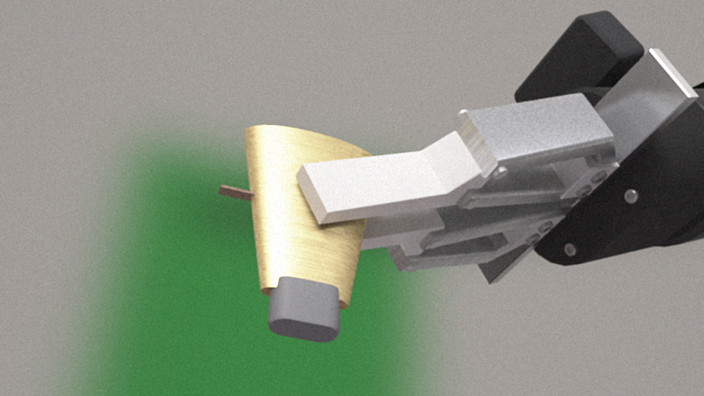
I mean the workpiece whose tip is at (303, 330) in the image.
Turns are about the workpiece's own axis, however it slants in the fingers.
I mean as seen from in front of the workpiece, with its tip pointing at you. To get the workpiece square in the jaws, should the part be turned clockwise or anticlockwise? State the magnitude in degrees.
6° clockwise

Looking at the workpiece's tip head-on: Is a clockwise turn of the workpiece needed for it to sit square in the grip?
Yes

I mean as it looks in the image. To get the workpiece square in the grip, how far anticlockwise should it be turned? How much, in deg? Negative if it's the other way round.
-6
